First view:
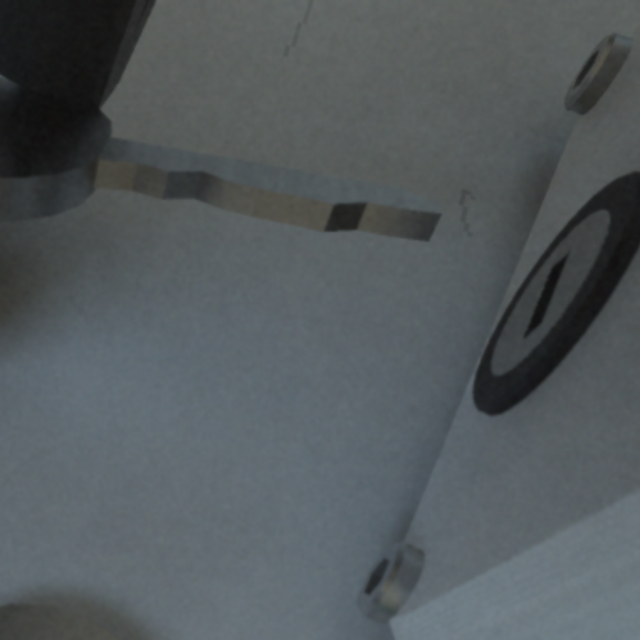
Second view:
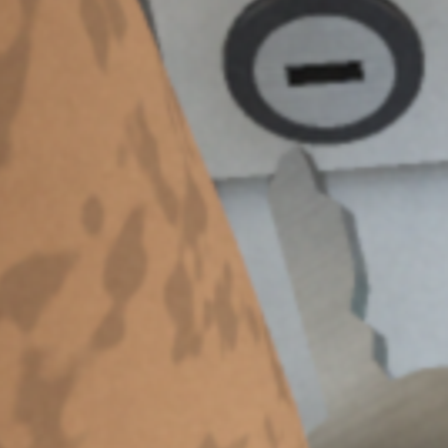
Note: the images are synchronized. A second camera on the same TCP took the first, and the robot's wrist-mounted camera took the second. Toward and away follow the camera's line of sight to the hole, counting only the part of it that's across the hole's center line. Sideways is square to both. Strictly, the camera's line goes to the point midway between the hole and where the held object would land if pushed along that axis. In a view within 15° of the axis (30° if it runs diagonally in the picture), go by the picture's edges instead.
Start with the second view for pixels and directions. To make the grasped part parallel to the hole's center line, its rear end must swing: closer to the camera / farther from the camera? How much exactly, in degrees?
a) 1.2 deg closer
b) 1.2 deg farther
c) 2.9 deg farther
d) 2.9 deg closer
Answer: d
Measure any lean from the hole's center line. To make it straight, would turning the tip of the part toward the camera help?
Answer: No
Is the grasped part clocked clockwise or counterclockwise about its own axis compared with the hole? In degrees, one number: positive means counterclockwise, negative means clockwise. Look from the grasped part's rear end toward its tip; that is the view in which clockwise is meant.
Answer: 30.1
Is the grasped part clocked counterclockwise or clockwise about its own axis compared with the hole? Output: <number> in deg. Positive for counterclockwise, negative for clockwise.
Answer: 30.1
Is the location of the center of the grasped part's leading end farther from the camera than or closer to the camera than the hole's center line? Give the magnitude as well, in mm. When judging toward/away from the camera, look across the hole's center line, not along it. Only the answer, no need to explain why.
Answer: Farther, 0.8 mm
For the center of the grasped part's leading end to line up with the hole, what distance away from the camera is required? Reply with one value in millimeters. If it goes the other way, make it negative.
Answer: -0.8
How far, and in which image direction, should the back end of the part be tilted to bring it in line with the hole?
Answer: 10.6° to the left
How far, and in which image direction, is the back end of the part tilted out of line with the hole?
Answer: 10.6° to the right
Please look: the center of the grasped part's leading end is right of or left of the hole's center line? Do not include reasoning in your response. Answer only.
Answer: Left
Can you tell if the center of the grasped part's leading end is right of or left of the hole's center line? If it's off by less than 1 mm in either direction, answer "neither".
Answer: Left
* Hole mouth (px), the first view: (546, 295)
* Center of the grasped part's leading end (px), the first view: (434, 223)
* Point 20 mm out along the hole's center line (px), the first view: (297, 198)
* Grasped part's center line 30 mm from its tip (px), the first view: (63, 156)
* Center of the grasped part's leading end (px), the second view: (296, 156)
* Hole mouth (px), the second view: (324, 73)
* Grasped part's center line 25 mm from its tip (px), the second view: (365, 387)
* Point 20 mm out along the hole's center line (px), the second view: (336, 238)
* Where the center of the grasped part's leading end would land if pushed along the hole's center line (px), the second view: (292, 81)
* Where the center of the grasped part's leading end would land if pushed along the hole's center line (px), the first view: (554, 269)
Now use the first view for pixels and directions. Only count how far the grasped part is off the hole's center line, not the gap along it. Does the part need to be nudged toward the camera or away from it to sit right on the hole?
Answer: Toward it
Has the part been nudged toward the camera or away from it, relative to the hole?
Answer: Away from it
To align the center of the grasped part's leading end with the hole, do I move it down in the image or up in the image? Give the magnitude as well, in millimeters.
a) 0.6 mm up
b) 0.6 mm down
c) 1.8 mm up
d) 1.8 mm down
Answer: d
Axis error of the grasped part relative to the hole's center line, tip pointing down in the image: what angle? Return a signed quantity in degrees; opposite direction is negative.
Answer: -10.0
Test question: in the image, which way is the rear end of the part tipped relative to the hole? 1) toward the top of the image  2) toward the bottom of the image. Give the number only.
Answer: 2
